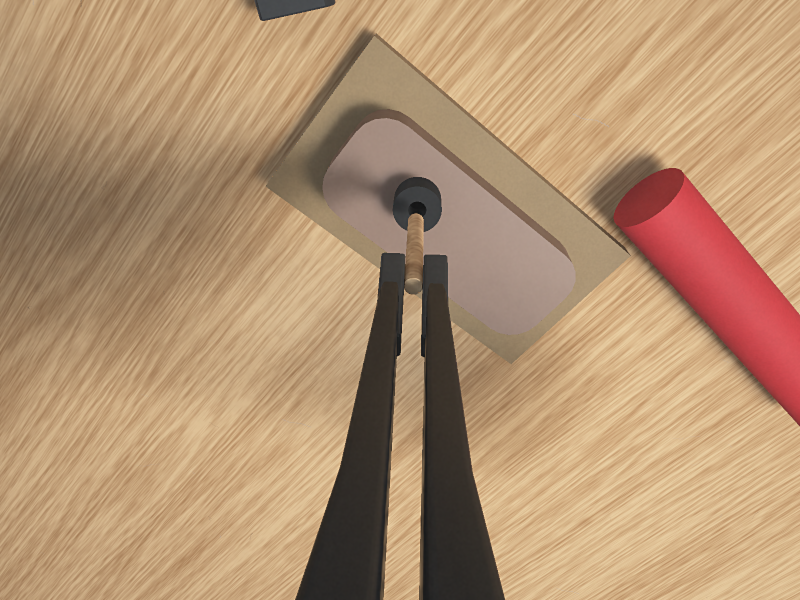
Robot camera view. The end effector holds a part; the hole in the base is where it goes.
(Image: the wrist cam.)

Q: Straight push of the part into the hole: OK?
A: Yes. It's lined up and straight, so push it straight in.
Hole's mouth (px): [417, 210]
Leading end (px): [415, 220]
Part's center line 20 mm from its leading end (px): [414, 250]
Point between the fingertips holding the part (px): [414, 264]
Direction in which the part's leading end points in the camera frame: [0.03, -0.49, 0.87]
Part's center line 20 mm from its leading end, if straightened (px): [414, 250]
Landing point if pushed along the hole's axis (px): [416, 210]
